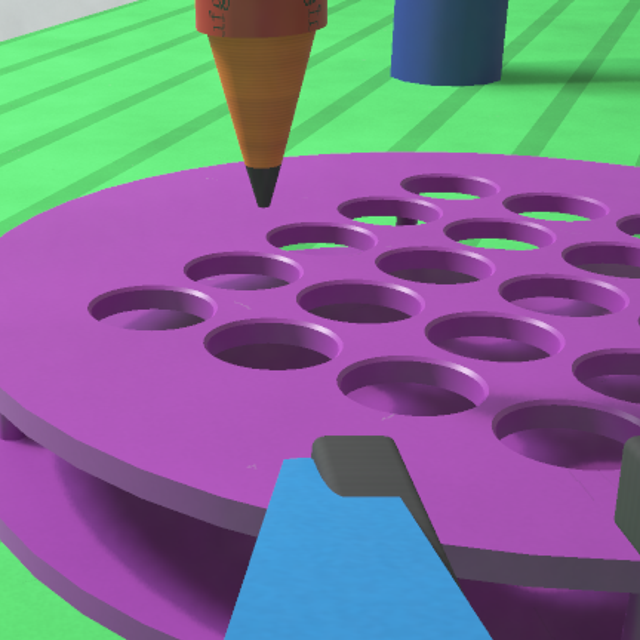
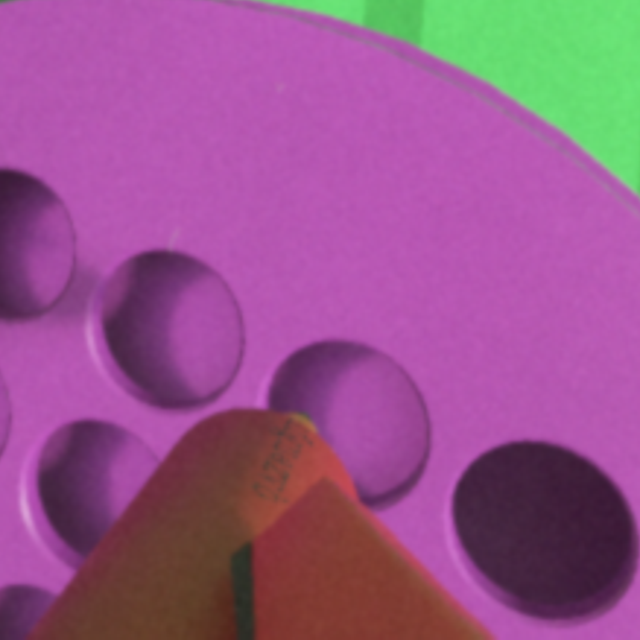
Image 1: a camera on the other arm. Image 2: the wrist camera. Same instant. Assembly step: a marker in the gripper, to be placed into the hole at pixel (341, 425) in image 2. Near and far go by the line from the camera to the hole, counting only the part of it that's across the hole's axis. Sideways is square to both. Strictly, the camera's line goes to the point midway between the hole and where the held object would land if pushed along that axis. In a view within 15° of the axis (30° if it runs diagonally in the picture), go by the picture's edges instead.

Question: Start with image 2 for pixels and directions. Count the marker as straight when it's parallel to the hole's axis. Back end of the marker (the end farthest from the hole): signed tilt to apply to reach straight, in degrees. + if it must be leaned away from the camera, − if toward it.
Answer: 2.6°
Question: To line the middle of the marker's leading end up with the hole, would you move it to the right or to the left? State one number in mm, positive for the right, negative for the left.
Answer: 3.9
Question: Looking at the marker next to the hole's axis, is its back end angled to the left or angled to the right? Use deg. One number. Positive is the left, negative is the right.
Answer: -1.1
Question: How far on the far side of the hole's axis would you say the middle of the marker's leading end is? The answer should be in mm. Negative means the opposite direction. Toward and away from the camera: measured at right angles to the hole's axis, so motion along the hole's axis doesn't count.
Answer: -7.8
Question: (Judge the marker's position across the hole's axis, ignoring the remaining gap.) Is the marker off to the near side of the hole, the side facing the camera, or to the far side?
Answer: near
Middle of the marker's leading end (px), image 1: (263, 206)
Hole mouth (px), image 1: (272, 342)
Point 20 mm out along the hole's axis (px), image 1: (277, 214)
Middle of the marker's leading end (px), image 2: (302, 420)
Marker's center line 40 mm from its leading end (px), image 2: (211, 606)
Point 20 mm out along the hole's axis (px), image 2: (310, 493)
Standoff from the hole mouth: 23.6 mm
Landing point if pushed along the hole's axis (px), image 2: (340, 352)
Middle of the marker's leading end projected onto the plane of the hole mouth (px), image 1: (259, 364)
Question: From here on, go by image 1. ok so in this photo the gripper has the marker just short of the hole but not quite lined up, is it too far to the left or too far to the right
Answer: too far to the left
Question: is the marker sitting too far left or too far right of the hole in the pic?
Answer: too far left
